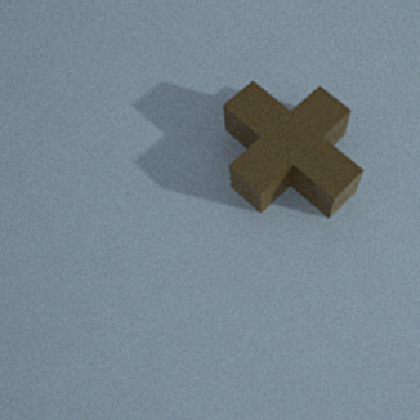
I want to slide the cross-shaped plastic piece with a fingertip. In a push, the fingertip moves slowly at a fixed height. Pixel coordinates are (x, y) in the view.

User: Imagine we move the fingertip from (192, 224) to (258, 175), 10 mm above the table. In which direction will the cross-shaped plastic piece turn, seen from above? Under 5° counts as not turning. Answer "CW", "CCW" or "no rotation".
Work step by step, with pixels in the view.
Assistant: In the view, it goes mostly right.
The center of mass is at (290, 148).
The push's line passes through the center of mass.
Pushing right, through the center of mass, slides it with almost no turn.
Answer: no rotation
